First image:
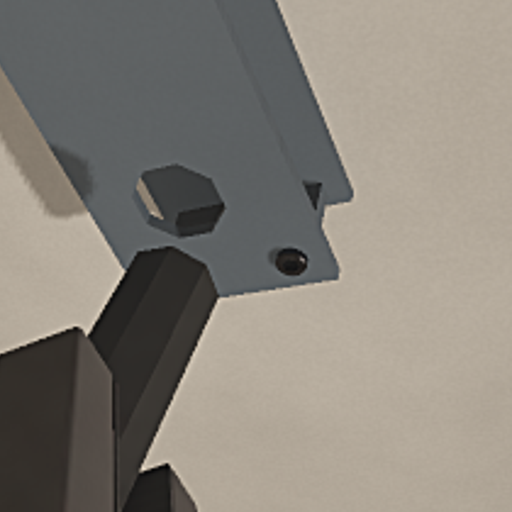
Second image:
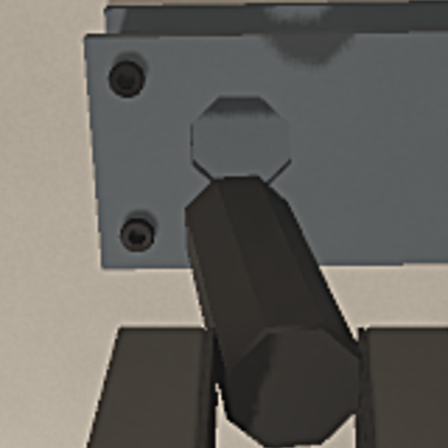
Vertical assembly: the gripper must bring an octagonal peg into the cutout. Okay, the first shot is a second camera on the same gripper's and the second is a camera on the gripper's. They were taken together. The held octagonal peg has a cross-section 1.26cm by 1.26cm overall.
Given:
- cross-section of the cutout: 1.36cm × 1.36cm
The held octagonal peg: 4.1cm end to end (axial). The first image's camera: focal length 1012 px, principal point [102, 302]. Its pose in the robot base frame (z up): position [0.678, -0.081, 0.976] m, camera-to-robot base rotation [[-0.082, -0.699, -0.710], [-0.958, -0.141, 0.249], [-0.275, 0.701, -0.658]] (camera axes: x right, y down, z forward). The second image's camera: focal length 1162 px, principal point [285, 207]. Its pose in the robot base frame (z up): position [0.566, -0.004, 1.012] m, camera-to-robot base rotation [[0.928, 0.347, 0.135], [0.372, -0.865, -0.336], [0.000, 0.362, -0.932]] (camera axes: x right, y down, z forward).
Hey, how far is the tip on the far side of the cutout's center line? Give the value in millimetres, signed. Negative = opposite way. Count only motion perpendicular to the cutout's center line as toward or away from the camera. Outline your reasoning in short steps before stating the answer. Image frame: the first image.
The first image: tip at [171, 285], cutout at [178, 202]
The second image: tip at [236, 223], cutout at [240, 144]
Let g be the gap along the axis, d the offset away from the first image's camera, and s the offset to the right in the first image
s ≈ 3.0 mm
In the first image it looks 11.0 mm out along the axis: 0.67 g + 0.74 d - 0.01 s = 11.0
In the second image it looks 0.6 mm across the axis (right is positive): -0.86 d - 0.51 s = 0.6
Solving: g = 19.2 mm, d = -2.5 mm
Answer: -2.5
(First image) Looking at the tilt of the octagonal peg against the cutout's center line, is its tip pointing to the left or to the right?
right
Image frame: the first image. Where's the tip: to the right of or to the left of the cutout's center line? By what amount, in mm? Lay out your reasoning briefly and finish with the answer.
Tip at [171, 285], cutout at [178, 202]
Gap along the axis ≈ 19.1 mm
Pushed straight in, it lands at [201, 197]
Its miss has a component of 19.9 px to the right
Scale that way ≈ 6.65 px/mm
Offset = 19.9 / 6.65 = 3.0 mm
Answer: 3.0 mm right
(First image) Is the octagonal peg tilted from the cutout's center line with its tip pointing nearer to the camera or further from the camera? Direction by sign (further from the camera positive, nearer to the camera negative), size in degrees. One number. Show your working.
Tip at [171, 285]
20 mm back along its center line: [123, 376]
If it were straight, that would be at [134, 396]
The difference has a component of 13.1 px nearer to the camera
At about 4.92 px/mm, that's 13.1 / 4.92 = 2.7 mm
Its tail end leans asin(2.7 / 20) = 8° that way, so its tip points further from the camera
Answer: 8
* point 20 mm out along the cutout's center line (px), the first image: [145, 294]
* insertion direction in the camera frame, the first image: [0.27, -0.70, 0.66]
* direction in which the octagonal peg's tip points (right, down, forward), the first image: [0.35, -0.57, 0.74]
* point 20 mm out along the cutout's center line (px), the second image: [234, 196]
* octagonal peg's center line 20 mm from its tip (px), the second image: [261, 292]
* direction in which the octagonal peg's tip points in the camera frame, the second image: [-0.17, -0.36, 0.92]
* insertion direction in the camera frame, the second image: [0.00, -0.36, 0.93]
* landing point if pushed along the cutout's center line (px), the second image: [242, 171]
